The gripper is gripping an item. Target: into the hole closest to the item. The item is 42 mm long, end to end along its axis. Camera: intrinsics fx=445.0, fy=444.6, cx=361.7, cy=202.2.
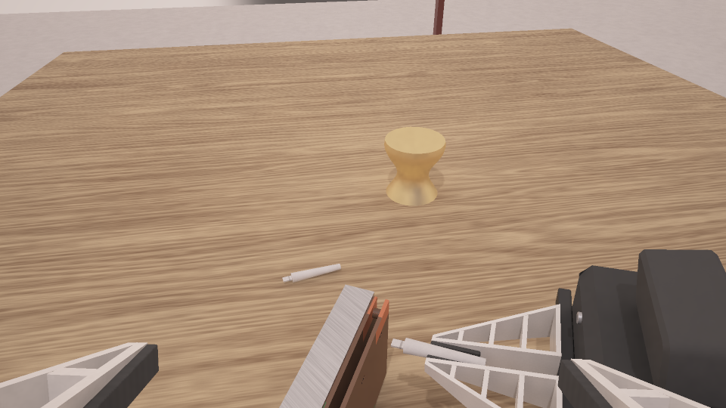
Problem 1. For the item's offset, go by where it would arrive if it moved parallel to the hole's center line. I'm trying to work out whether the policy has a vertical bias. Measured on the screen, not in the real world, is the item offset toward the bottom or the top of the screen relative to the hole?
Bottom

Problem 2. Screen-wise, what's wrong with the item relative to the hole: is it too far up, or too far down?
It's too far down on the screen.

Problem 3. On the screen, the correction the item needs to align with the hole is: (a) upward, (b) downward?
(a) upward

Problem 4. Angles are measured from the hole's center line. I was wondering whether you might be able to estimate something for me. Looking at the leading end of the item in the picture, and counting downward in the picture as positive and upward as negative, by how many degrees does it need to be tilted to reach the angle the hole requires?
-3°

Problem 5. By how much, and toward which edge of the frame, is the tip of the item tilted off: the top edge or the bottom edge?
3° toward the bottom edge
